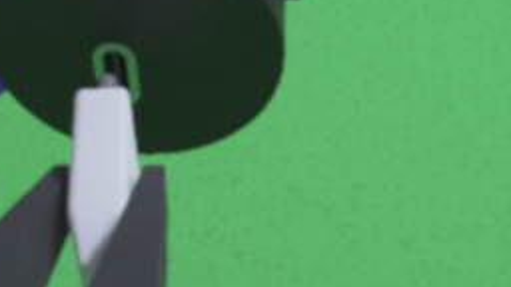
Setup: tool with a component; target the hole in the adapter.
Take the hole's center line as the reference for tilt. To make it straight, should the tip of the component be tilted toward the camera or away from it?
The tip should be tilted 7° toward the camera.
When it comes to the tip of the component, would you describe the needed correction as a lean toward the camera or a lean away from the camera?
Toward
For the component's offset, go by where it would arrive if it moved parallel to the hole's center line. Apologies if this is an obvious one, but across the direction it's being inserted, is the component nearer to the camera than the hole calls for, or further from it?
nearer
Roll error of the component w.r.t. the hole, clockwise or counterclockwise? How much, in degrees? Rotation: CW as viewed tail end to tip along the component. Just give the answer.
0°
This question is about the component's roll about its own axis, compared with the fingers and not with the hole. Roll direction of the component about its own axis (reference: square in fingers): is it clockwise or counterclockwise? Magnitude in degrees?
2° clockwise
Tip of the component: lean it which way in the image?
Right
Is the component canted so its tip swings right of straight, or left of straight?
Left
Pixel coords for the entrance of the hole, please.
[116, 75]
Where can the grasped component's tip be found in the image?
[109, 98]
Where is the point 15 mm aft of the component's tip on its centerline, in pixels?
[106, 179]
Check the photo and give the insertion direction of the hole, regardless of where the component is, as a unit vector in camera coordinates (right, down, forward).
[0.00, -0.55, 0.83]
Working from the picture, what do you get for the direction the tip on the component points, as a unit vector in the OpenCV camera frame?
[-0.12, -0.46, 0.88]
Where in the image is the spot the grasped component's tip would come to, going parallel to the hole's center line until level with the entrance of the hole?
[115, 66]
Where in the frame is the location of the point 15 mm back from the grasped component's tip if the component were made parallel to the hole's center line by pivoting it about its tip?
[92, 188]
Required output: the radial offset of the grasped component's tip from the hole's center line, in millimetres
1.7
